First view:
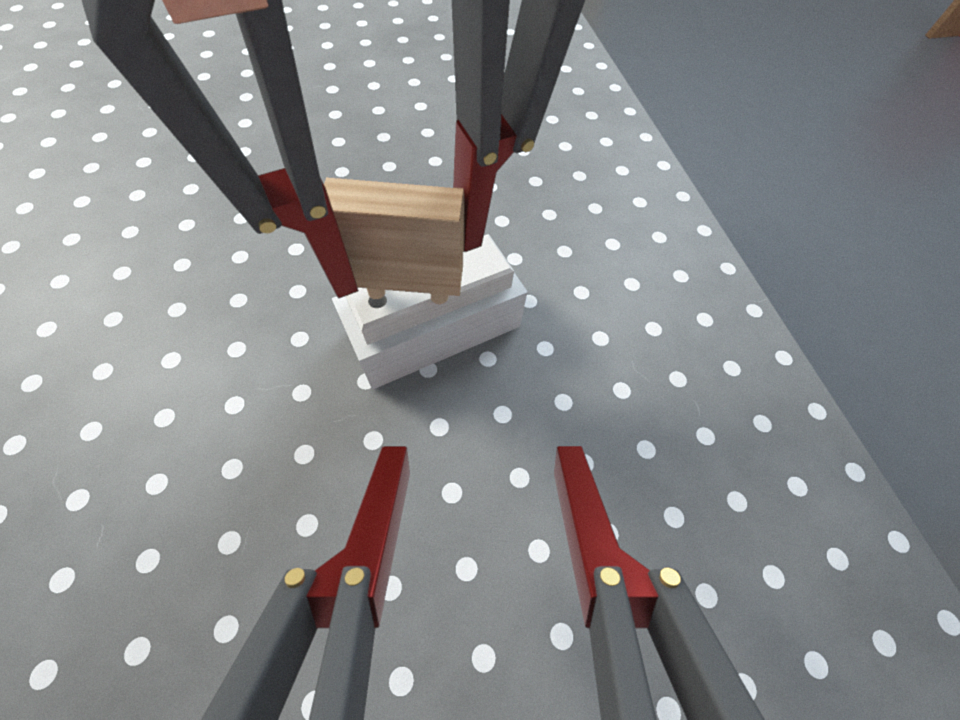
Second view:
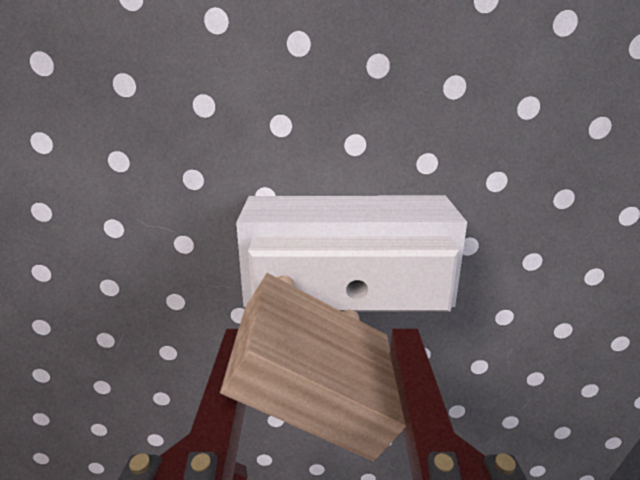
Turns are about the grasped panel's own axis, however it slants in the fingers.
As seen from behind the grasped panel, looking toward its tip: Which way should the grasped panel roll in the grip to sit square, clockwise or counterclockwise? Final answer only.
counterclockwise

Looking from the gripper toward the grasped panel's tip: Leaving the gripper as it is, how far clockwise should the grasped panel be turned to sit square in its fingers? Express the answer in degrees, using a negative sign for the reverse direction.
-31

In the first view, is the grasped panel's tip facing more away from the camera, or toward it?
away

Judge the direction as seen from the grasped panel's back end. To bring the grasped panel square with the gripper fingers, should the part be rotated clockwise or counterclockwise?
counterclockwise
